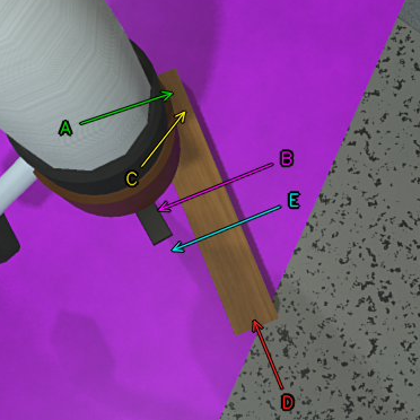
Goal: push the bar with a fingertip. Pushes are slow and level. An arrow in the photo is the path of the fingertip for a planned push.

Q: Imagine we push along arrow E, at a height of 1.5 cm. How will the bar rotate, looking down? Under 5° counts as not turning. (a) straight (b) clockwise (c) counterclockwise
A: b

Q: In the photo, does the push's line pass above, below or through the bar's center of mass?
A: Below it

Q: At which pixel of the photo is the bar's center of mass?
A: [205, 202]

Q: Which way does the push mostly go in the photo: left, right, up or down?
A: left

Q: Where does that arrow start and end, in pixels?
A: From [279, 206] to [173, 250]
